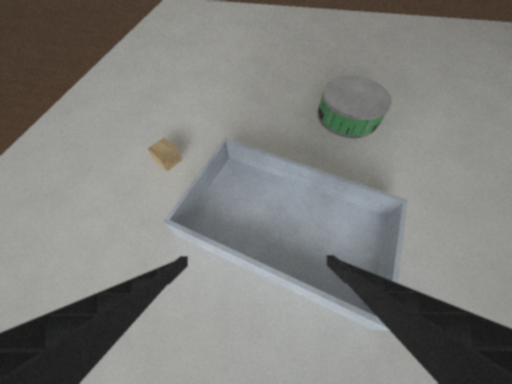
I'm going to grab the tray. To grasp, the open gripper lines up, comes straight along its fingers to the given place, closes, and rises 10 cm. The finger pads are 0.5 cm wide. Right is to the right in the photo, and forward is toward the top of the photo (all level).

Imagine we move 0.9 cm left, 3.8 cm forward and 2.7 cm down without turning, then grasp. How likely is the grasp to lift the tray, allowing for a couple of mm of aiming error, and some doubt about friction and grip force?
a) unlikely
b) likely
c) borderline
a
